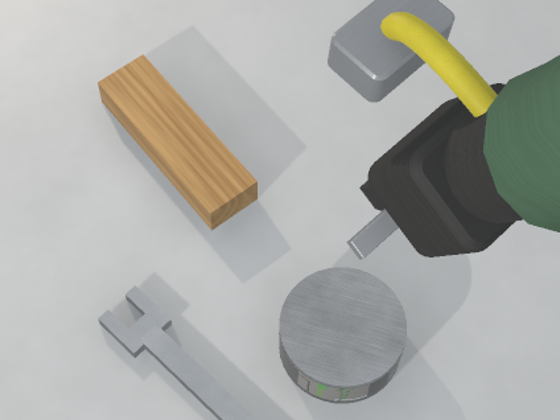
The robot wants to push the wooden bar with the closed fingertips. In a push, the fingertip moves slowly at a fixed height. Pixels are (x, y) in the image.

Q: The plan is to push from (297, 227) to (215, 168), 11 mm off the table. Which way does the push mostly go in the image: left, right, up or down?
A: left

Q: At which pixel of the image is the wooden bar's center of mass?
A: (176, 140)

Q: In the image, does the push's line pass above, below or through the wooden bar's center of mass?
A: Through it

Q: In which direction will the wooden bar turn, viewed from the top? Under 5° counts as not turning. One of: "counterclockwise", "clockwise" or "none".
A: none
